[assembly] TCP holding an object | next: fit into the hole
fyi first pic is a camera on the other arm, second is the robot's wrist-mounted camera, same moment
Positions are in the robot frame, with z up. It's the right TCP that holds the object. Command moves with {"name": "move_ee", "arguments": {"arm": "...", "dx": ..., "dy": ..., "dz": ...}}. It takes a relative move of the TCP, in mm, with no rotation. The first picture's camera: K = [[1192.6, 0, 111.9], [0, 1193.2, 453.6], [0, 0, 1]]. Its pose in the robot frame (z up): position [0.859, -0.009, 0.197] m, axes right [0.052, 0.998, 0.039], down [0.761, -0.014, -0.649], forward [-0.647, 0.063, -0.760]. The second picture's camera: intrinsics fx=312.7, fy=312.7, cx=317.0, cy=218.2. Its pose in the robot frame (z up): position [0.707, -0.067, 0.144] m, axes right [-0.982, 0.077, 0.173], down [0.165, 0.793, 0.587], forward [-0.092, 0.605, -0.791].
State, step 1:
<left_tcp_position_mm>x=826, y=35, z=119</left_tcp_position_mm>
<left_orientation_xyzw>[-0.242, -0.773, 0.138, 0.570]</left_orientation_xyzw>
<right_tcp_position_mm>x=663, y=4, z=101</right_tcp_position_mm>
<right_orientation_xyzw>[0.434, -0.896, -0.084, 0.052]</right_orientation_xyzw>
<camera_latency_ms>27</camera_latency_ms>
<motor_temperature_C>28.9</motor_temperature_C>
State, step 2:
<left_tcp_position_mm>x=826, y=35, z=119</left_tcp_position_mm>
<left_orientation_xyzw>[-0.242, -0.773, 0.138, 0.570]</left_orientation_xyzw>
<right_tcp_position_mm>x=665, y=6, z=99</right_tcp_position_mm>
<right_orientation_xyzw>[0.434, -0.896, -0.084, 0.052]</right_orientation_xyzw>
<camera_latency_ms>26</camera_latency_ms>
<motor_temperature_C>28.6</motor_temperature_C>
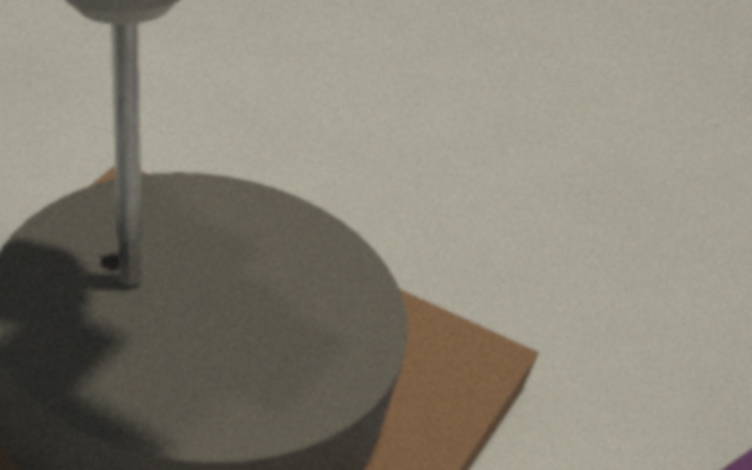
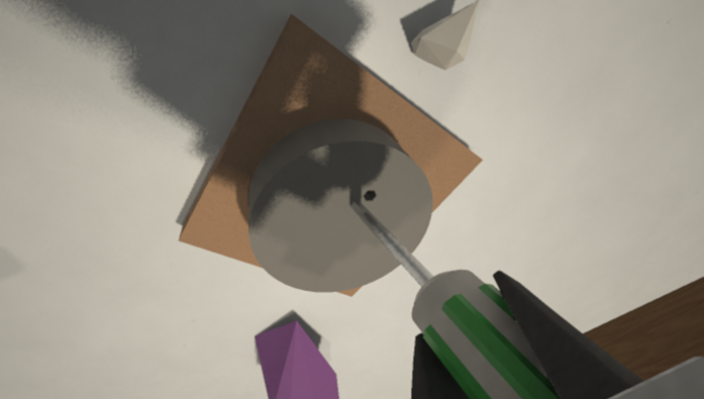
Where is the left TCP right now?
x=826, y=35, z=119
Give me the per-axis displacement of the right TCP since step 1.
x=2, y=2, z=-2
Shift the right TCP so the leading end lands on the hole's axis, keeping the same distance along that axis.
{"name": "move_ee", "arguments": {"arm": "right", "dx": -6, "dy": -3, "dz": 0}}
